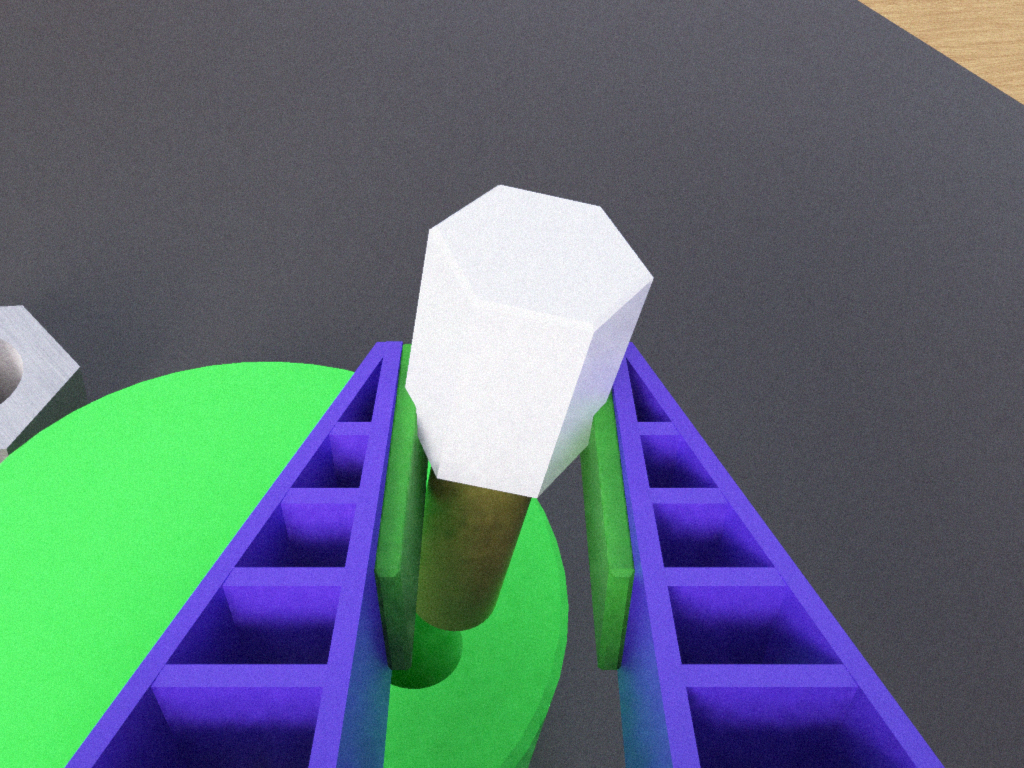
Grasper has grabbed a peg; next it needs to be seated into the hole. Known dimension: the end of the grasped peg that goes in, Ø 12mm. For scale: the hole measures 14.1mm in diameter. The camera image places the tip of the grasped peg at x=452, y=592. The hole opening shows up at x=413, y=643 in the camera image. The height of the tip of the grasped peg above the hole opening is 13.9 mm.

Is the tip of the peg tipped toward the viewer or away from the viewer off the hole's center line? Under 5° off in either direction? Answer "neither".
neither
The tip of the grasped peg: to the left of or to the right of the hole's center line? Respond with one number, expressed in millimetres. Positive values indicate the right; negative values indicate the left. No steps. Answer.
4
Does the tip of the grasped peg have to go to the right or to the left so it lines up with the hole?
Left
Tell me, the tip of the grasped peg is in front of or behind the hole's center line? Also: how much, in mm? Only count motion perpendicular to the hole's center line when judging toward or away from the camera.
0 mm
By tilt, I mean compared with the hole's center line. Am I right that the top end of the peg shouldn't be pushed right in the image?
Yes
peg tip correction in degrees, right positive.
2.5
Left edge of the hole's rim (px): x=364, y=635
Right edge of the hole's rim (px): x=462, y=650
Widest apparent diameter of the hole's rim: 99 px
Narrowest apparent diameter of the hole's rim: 88 px
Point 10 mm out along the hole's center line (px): x=418, y=603
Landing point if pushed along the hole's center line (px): x=442, y=647
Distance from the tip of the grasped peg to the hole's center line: 4 mm
